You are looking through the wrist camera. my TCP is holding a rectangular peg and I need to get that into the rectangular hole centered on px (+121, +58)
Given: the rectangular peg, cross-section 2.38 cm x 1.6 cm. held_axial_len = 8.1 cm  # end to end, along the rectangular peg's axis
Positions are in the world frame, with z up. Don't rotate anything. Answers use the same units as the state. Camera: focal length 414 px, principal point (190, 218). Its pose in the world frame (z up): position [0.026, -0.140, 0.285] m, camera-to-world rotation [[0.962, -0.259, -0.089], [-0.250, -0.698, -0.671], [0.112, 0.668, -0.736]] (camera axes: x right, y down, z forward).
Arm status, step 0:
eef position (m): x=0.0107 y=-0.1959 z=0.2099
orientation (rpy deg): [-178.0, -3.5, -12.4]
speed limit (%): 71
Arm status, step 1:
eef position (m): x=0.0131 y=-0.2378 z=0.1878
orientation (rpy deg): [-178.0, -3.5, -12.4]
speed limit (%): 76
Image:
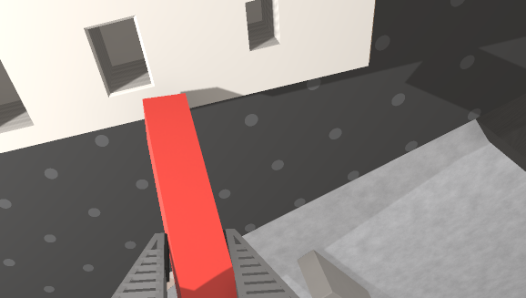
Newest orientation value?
[-178.0, -3.5, -12.4]

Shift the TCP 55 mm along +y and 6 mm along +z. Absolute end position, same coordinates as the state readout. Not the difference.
x=0.0131 y=-0.1828 z=0.1938

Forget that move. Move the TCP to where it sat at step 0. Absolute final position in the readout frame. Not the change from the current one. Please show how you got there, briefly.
Now at x=0.0131 y=-0.2378 z=0.1878
Move by x=-0.0024 y=0.0419 z=0.0221
x: 0.0131 - 0.0024 = 0.0107
y: -0.2378 + 0.0419 = -0.1959
z: 0.1878 + 0.0221 = 0.2099
=> x=0.0107 y=-0.1959 z=0.2099
